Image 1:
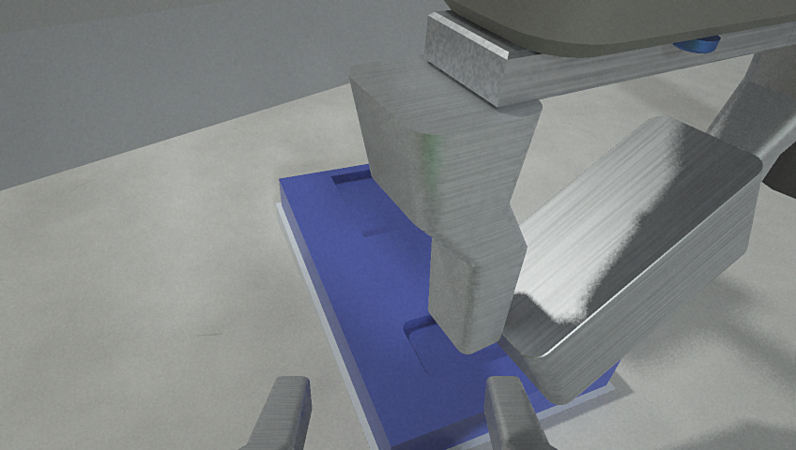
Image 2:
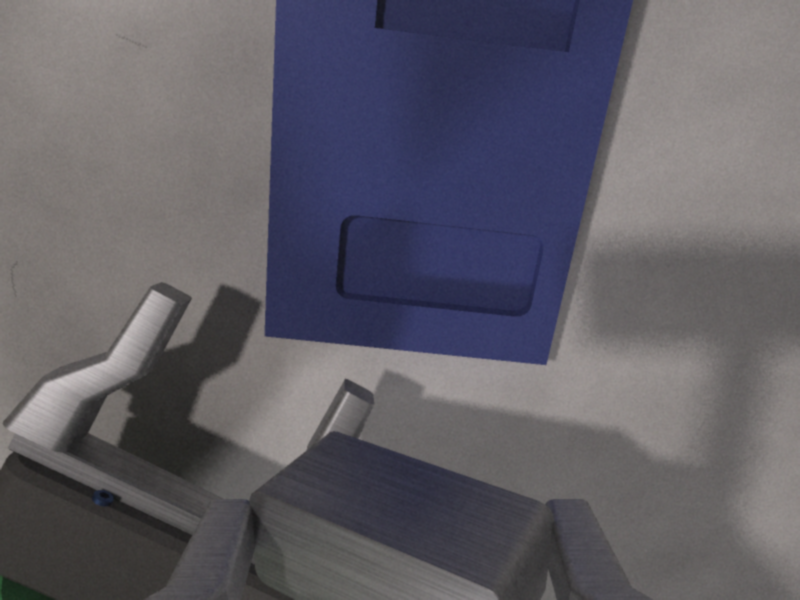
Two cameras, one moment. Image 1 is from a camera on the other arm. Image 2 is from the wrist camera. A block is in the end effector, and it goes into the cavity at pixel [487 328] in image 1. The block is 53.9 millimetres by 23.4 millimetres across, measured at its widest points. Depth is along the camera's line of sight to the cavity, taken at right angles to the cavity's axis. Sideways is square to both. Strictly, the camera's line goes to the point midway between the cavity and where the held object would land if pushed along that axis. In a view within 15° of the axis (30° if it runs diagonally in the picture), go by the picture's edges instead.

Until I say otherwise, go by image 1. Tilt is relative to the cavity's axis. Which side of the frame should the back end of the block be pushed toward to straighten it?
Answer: Right
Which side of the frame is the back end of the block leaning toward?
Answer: Left
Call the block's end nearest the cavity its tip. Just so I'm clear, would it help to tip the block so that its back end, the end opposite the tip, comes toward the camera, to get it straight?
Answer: No
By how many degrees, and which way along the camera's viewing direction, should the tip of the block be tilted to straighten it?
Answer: 24° toward the camera
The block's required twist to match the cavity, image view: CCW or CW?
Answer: CW
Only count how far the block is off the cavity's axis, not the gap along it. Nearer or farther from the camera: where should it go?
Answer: farther
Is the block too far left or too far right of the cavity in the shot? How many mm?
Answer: Right, 26.9 mm
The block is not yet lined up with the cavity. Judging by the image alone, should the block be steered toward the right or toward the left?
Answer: Toward the left
